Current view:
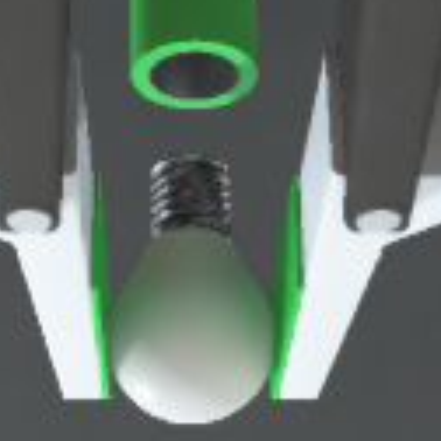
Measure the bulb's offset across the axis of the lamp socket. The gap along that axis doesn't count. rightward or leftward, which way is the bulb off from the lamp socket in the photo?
leftward
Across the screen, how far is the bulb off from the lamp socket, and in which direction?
1 mm to the left
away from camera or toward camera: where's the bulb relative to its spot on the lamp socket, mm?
away from camera, 11 mm
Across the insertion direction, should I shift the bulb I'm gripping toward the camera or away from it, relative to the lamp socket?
I should shift it toward the camera.
